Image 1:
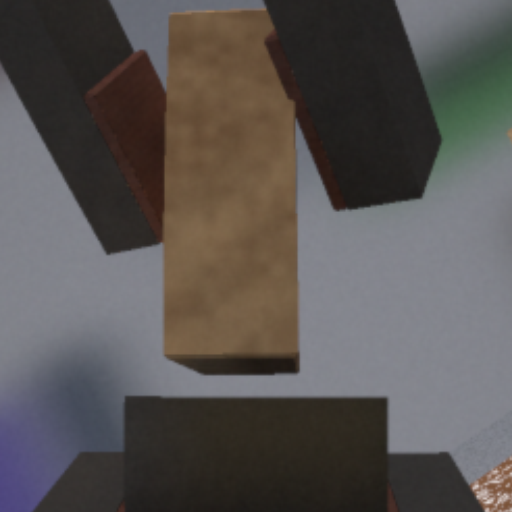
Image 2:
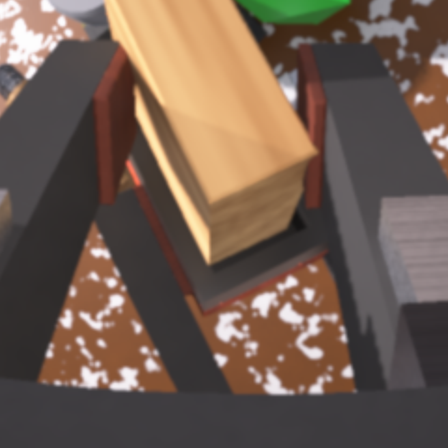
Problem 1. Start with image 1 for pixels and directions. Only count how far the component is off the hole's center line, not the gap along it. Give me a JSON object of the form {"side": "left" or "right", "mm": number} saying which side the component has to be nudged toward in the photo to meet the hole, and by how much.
{"side": "right", "mm": 2.9}
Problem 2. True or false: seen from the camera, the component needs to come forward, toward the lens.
False
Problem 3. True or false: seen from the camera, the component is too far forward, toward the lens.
True
